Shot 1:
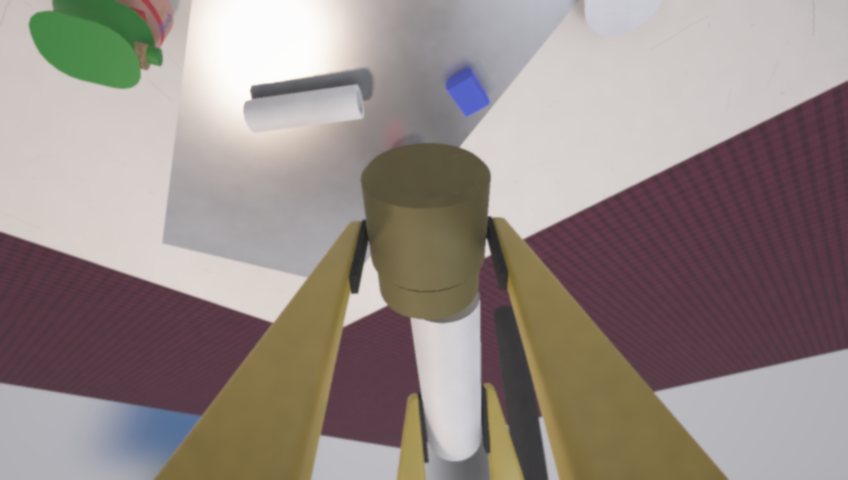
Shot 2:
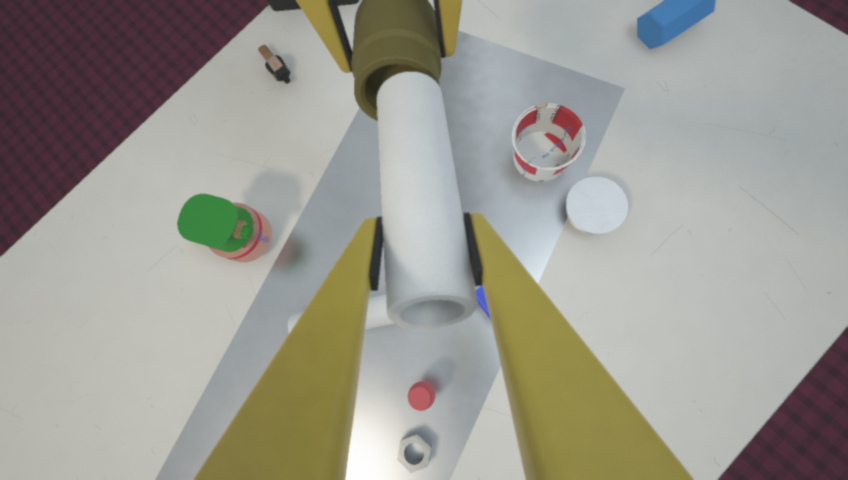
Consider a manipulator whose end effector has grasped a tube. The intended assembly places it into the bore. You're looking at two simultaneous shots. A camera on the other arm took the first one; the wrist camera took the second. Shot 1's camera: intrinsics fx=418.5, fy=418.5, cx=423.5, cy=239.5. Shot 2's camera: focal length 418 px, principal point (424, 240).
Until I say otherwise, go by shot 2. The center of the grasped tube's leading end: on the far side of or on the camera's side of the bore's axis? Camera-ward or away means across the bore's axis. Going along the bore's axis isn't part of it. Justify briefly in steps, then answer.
Shot 2: tip at (409, 100), bore at (397, 94)
Shot 1: tip at (443, 297), bore at (428, 283)
Let g be the gap along the axis, d the offset away from shot 2's camera, and s the offset to the right in shot 2
s ≈ 5.1 mm
In shot 2 it looks 2.1 mm out along the axis: 0.66 g + 0.75 d - 0.02 s = 2.1
In shot 1 it looks 5.1 mm out along the axis: 0.73 g - 0.67 d - 0.12 s = 5.1
Solving: g = 5.8 mm, d = -2.2 mm
Answer: camera's side
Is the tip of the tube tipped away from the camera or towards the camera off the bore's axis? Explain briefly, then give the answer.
If it were straight, the tube would be seen about 42° from end-on
It's seen about 40° from end-on
Its tail end leans 42 - 40 = 2° towards the camera, so its tip points away from the camera
Answer: away
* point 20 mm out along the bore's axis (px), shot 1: (429, 321)
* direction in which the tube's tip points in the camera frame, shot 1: [-0.08, -0.82, -0.57]
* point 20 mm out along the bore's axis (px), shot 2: (397, 130)
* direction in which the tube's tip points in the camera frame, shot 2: [-0.09, -0.84, 0.53]
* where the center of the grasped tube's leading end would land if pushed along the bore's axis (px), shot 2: (409, 90)
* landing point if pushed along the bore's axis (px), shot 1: (443, 285)
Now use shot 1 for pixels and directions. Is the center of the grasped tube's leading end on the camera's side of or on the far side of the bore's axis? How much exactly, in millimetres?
1.2 mm to the camera's side
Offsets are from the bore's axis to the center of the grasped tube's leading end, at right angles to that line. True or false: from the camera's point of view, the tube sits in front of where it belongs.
True
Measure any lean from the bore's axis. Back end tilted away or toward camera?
toward
